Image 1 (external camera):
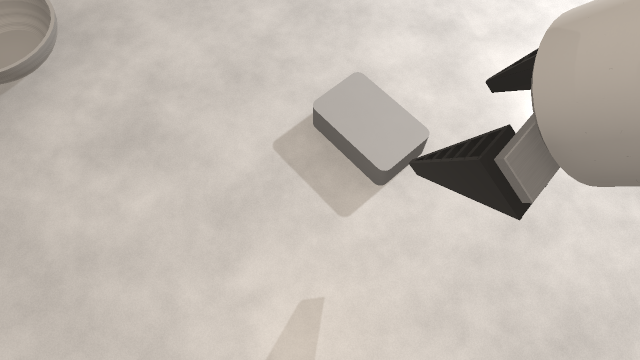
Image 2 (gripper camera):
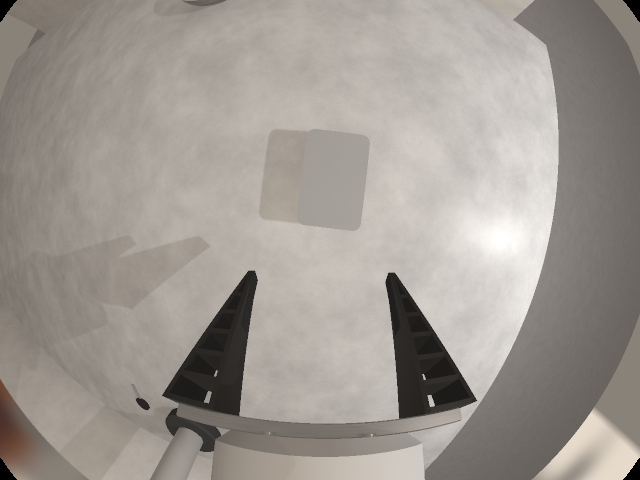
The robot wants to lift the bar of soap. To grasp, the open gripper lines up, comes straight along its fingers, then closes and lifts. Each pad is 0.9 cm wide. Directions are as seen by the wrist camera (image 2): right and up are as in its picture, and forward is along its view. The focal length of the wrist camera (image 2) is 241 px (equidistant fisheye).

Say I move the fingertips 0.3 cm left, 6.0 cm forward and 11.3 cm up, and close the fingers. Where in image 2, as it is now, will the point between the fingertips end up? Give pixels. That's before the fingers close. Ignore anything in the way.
(317, 131)

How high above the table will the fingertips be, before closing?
1.4 cm

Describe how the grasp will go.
A finger hits the bar of soap on the way in.

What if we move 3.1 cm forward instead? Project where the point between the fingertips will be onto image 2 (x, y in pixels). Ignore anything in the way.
(321, 270)

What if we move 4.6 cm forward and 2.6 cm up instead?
(321, 232)

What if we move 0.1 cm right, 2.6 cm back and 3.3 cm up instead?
(324, 212)

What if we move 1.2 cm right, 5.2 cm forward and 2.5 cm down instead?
(337, 299)

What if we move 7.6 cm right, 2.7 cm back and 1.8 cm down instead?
(469, 314)

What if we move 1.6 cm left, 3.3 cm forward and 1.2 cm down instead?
(298, 287)

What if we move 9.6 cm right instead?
(472, 272)

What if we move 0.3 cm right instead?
(327, 277)
